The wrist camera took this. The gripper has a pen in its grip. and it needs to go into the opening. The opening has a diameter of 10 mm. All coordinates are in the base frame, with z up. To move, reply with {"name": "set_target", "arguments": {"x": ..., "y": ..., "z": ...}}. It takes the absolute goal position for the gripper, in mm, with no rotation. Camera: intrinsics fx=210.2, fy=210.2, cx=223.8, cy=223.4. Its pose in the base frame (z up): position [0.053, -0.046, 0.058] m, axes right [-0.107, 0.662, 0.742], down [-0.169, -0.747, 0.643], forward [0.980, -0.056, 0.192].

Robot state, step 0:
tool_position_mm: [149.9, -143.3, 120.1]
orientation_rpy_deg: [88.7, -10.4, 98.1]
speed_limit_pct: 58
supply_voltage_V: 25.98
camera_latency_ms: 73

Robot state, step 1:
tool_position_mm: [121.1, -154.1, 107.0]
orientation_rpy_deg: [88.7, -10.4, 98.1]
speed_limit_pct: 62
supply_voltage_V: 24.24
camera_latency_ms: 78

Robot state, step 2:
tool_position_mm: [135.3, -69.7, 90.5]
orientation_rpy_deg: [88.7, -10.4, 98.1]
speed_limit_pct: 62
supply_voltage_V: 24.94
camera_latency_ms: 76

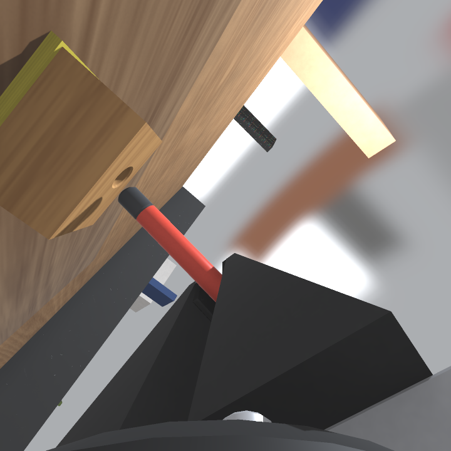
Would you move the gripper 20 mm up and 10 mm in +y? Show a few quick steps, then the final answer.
Now at [135.3, -69.7, 90.5]
Move by [0.0, 10.0, 20.0]
x: 135.3 + 0.0 = 135.3
y: -69.7 + 10.0 = -59.7
z: 90.5 + 20.0 = 110.5
=> {"name": "set_target", "arguments": {"x": 135.3, "y": -59.7, "z": 110.5}}
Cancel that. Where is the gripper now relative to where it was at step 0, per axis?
[-14.6, 73.6, -29.6]
